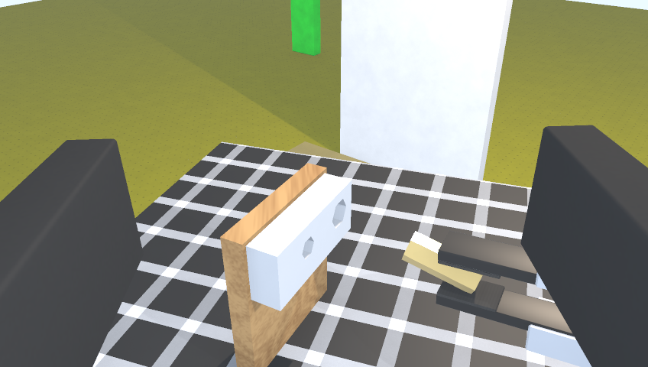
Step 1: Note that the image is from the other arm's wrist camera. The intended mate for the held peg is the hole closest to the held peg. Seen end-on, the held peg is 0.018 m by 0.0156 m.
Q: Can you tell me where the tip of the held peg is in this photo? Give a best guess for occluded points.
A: (408, 245)
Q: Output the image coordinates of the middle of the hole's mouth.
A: (339, 213)
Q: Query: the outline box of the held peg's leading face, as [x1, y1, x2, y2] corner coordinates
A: [401, 231, 415, 258]
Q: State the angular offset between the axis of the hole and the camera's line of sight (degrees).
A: 68 deg
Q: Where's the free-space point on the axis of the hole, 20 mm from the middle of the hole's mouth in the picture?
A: (370, 222)
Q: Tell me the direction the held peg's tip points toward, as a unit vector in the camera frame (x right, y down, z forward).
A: [-0.88, -0.43, 0.21]
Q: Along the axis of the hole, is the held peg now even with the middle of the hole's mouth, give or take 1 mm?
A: No
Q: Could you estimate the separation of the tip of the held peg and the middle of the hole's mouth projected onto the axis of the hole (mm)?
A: 45.6 mm
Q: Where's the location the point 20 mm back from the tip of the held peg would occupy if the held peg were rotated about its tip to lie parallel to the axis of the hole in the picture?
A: (443, 255)
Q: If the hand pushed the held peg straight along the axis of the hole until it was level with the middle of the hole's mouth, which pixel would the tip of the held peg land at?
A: (336, 223)
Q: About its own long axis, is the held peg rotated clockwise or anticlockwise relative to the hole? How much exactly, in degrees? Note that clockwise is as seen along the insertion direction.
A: Anticlockwise, 2 deg
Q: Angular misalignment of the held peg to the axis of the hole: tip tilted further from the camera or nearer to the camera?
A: Nearer
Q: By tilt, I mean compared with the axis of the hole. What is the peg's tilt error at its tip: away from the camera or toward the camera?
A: The tip is off by 12° toward the camera.
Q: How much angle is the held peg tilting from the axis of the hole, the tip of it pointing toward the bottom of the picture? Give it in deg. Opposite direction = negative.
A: -10
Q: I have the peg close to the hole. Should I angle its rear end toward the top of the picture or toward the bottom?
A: Top
